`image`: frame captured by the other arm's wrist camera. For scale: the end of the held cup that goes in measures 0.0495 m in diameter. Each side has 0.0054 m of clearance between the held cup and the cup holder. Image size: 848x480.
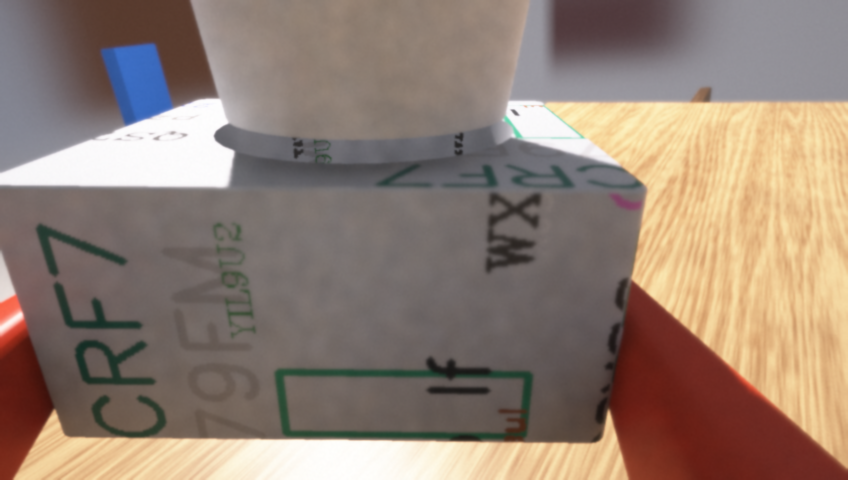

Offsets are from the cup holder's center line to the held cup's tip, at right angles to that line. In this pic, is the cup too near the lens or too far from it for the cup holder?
Too near
